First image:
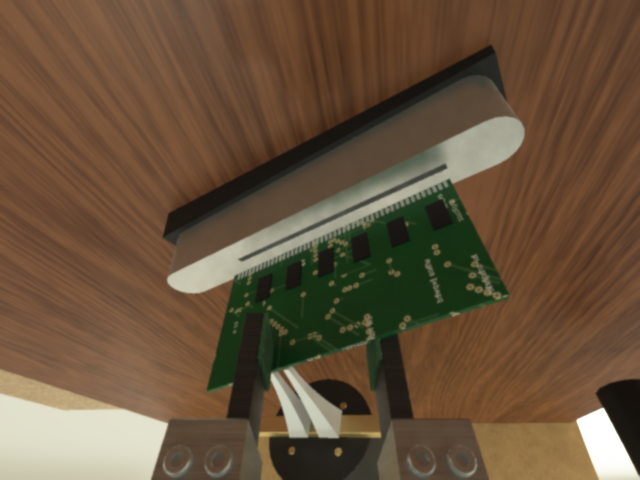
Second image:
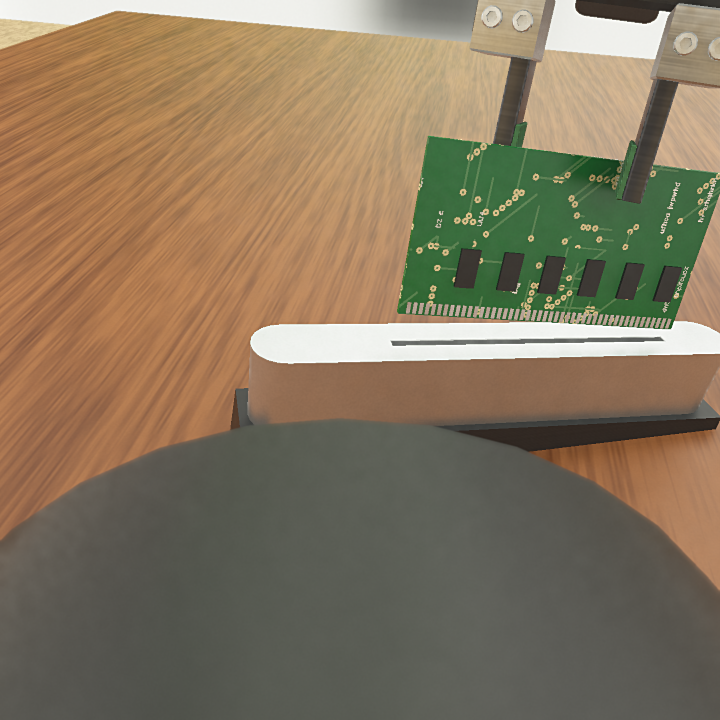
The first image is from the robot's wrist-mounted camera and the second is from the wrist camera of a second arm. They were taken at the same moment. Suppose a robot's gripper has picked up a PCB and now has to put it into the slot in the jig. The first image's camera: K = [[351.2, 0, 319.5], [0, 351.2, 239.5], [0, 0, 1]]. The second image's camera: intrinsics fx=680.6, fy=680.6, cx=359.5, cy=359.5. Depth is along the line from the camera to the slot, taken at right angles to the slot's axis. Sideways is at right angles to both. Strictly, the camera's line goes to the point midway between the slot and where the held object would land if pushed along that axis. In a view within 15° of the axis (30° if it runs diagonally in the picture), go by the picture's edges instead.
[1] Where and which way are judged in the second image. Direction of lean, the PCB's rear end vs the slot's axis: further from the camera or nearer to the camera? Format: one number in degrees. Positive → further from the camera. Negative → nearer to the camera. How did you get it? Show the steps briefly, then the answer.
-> If it were straight, the PCB would be seen about 62° from end-on
It's seen about 72° from end-on
Its rear end leans 72 - 62 = 10° further from the camera, so its leading end points nearer to the camera
So: 10

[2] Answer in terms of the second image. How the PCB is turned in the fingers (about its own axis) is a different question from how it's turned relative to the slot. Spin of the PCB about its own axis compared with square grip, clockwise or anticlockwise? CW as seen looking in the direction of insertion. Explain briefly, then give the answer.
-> Across its leading end, its midline runs from x=405, y=313 to x=663, y=328
Square in the fingers, that would run from x=405, y=288 to x=691, y=357
So it's rolled about 31° anticlockwise
So: anticlockwise

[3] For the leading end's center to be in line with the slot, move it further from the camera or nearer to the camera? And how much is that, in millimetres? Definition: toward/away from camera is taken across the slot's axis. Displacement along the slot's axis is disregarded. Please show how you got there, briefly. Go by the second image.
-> The second image: leading end at x=540, y=321, slot at x=534, y=340
The first image: leading end at x=330, y=233, slot at x=329, y=220
Let g be the gap along the axis, d the offset away from the second image's camera, and s the offset to the right in the second image
s ≈ 0.0 mm
In the second image it looks 6.5 mm out along the axis: 0.87 g + 0.49 d = 6.5
In the first image it looks 5.5 mm out along the axis: 0.75 g - 0.66 d + 0.06 s = 5.5
Solving: g = 7.4 mm, d = 0.1 mm
So: 0.1 mm nearer

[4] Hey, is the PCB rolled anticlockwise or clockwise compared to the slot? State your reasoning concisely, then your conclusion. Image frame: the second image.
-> Across its leading end, its midline runs from x=405, y=313 to x=663, y=328
Matched to the slot, that would run from x=406, y=315 to x=660, y=326
So it's rolled about 2° clockwise
So: clockwise

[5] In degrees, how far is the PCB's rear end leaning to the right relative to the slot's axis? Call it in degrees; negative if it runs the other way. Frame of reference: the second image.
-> -3
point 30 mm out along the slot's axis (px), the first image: x=334, y=282
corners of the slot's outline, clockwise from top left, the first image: x=240, y=258, x=441, y=165, x=443, y=170, x=244, y=261
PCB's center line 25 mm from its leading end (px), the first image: x=331, y=281
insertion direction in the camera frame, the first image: [-0.05, -0.78, 0.62]
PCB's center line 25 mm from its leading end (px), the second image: x=561, y=246
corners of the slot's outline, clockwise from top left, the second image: x=395, y=340, x=657, y=336, x=661, y=341, x=397, y=345
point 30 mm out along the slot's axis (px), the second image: x=561, y=258
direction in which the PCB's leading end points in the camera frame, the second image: [-0.14, 0.90, 0.41]
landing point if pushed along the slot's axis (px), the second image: x=534, y=340
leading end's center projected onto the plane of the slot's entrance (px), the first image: x=329, y=219
